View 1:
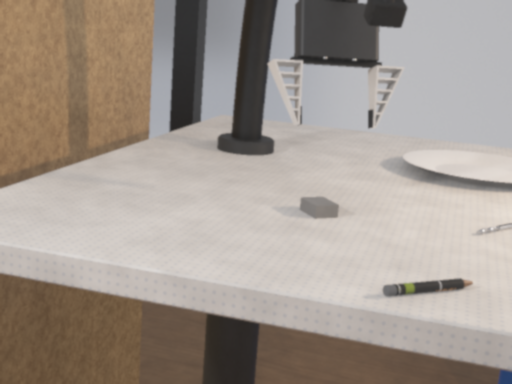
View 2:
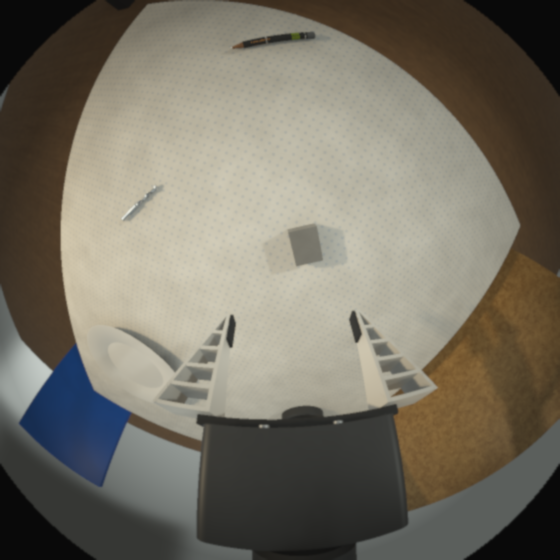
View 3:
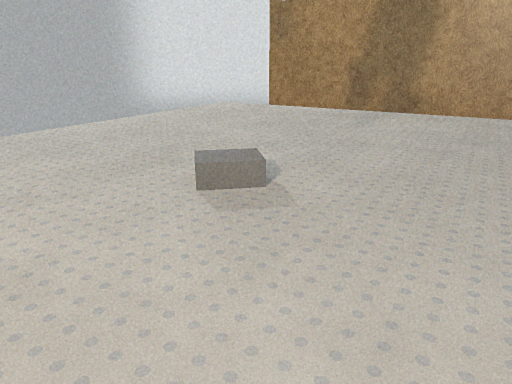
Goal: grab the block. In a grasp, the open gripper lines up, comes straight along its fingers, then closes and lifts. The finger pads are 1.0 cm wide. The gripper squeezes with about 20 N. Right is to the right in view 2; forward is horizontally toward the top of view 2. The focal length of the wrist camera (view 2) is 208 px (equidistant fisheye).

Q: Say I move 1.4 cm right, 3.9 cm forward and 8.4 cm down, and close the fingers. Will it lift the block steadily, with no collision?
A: Yes.
